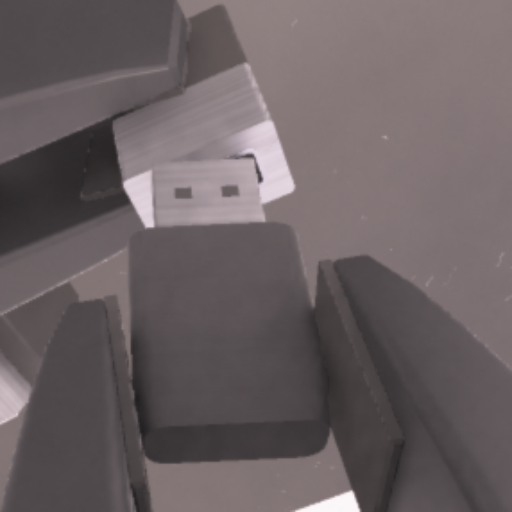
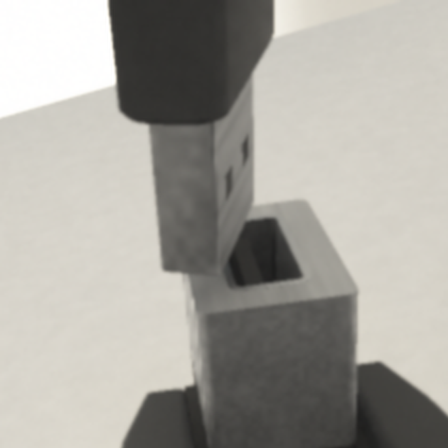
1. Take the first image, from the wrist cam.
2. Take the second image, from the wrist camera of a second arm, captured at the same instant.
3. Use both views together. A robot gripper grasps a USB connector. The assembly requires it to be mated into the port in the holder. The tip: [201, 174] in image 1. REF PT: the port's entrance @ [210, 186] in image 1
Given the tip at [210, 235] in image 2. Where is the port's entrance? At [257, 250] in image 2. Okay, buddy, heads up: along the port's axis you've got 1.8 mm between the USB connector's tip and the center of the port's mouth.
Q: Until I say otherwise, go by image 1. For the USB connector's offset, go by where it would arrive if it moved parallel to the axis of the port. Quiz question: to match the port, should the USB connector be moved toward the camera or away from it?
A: Away from it
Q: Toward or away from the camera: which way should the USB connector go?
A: Away from the camera
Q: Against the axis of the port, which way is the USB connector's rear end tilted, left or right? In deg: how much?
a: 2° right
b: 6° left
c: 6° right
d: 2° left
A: b
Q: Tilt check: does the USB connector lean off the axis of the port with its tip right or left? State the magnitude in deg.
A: Right, 6°
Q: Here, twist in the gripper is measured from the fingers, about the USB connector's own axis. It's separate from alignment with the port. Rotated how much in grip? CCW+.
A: -4°
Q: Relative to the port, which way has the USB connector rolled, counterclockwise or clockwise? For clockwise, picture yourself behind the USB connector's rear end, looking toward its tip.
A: Clockwise
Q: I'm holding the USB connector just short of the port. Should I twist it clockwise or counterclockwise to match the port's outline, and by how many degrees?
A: Counterclockwise, 21 degrees.
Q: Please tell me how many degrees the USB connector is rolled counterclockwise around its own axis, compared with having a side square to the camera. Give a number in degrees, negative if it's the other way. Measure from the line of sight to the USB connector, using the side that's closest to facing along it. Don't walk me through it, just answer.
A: -8
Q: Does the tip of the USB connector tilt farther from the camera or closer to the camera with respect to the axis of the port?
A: Closer
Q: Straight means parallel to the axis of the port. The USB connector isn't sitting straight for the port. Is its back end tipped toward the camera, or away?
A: Away
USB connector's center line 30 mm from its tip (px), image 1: [228, 379]
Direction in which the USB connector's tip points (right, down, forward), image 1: [-0.04, -0.80, 0.60]
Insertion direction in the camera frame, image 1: [-0.12, -0.75, 0.65]
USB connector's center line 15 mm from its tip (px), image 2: [200, 27]
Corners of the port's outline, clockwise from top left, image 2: [216, 224], [275, 216], [305, 279], [236, 288]
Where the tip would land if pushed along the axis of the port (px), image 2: [212, 257]
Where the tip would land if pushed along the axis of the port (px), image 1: [199, 165]
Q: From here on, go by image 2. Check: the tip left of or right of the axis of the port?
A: Left
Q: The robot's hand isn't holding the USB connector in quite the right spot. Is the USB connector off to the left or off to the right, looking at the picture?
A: It's off to the left.
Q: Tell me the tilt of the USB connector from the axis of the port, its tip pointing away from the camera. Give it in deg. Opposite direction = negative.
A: 6
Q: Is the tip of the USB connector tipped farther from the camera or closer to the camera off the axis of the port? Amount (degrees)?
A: Farther, 6°
